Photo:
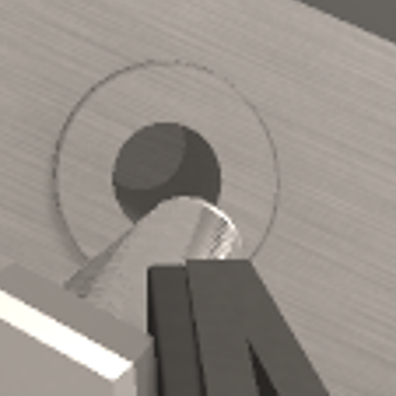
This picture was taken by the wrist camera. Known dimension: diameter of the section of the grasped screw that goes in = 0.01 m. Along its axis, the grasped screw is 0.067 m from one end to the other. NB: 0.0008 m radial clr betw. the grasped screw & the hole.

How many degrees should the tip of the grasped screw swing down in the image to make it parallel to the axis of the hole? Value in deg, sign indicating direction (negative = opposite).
1
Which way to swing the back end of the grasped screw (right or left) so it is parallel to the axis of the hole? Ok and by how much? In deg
14 degrees right
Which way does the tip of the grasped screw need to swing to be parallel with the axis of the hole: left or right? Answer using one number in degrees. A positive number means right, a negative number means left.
-14
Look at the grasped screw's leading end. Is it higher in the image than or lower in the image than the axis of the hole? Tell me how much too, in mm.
3 mm lower
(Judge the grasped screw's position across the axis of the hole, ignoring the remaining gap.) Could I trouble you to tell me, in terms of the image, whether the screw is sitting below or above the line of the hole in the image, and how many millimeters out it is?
Below, 3 mm
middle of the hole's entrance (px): (167, 178)
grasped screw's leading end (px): (189, 255)
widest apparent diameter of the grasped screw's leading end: 117 px
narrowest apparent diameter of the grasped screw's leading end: 107 px
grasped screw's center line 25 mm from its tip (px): (137, 311)
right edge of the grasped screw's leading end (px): (244, 257)
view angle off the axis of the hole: 8 degrees
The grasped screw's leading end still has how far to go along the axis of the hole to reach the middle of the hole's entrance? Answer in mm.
Hard to tell when looking along the axis: probably 28 to 50 mm. A side view would help.
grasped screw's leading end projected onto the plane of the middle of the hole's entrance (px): (157, 204)
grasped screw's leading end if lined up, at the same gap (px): (200, 224)
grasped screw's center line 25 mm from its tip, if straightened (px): (222, 307)
